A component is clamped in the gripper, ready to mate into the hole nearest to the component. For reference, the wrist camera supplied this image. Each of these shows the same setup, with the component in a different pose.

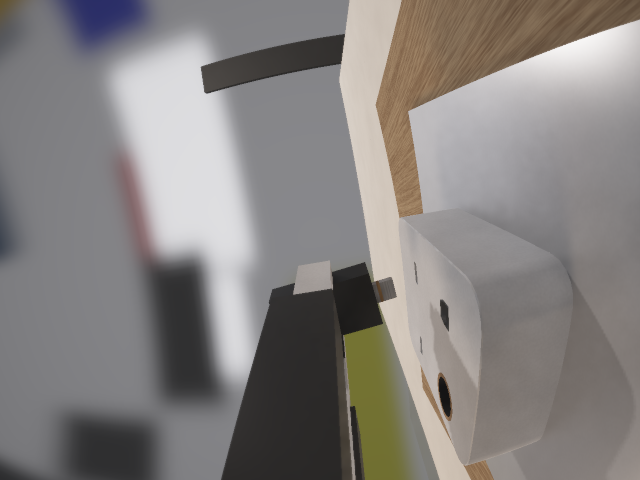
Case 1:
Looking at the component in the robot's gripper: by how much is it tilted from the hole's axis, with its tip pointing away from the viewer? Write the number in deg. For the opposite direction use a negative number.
-3
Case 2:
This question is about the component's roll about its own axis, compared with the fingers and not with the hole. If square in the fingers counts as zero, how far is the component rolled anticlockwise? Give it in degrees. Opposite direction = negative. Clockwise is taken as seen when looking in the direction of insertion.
0
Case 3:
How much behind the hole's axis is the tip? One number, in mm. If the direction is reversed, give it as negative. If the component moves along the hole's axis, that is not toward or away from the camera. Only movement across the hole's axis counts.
-7.5
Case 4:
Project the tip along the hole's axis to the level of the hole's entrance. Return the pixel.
(421, 281)

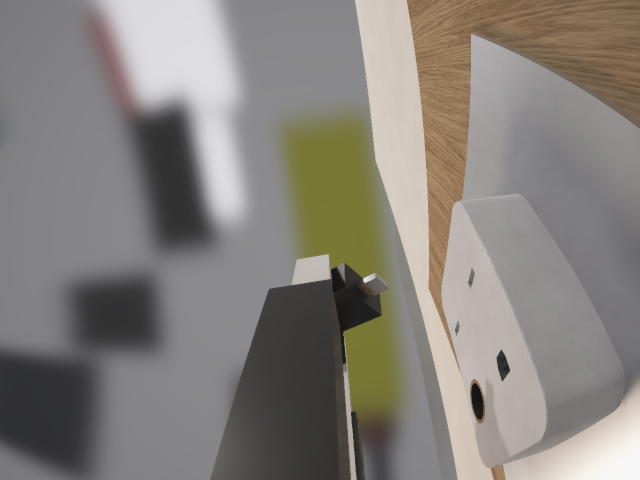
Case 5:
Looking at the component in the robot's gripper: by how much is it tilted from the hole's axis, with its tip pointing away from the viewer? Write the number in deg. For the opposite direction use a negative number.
-27
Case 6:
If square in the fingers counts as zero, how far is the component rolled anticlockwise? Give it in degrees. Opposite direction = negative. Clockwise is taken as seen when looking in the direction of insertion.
-28
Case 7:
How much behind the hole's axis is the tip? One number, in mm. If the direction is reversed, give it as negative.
-3.8
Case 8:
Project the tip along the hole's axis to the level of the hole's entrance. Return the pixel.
(472, 266)

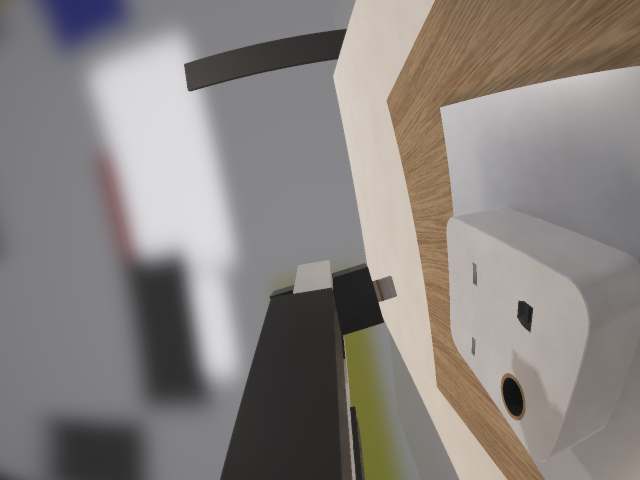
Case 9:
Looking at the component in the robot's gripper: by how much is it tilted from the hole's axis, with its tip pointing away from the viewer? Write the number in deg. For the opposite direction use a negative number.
-3
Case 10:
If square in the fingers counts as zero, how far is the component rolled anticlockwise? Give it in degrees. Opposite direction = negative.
15
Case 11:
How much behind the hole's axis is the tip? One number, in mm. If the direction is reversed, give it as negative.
3.7
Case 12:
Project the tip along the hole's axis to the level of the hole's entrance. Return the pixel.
(470, 268)

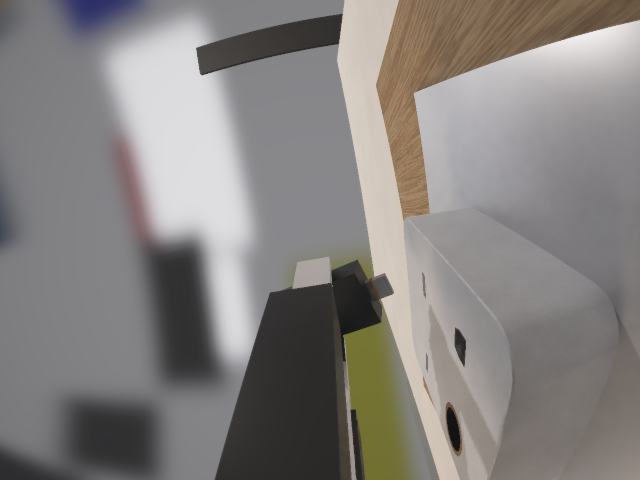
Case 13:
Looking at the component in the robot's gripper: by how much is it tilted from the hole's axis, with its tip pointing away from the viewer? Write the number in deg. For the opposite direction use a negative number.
-18
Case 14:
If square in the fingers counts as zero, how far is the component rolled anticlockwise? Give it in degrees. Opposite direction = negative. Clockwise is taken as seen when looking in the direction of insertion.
-2
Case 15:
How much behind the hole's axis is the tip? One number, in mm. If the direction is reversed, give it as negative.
5.5
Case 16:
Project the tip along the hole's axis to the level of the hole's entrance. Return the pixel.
(419, 277)

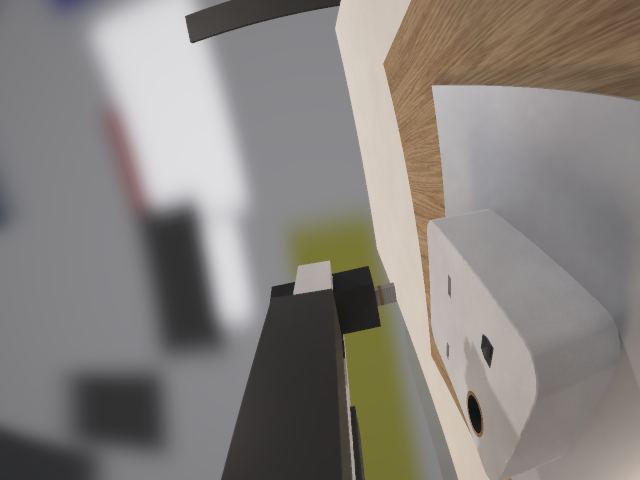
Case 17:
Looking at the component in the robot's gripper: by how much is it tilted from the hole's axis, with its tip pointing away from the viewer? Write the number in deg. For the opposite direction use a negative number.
-1
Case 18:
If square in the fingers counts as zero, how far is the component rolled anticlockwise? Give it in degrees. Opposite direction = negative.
-13
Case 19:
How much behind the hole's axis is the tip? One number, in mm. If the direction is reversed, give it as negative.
3.3
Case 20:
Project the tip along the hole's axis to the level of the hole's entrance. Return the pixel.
(446, 281)

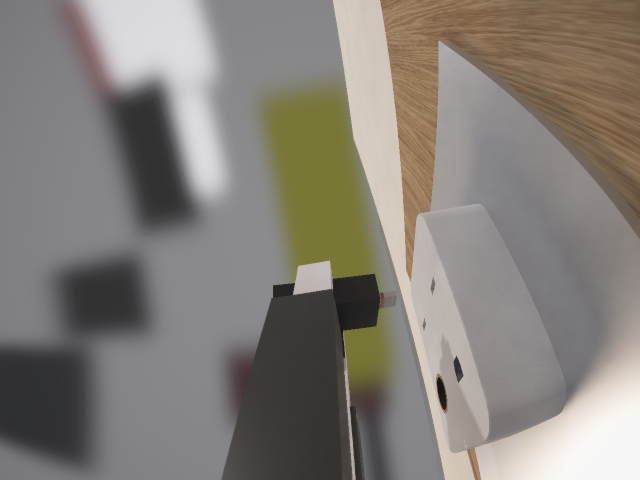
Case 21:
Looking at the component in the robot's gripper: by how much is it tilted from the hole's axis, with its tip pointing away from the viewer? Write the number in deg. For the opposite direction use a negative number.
4
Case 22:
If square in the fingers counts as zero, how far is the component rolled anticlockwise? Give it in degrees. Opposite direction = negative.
-31
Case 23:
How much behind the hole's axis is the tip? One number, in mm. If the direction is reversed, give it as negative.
-1.2
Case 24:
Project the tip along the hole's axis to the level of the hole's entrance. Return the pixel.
(434, 291)
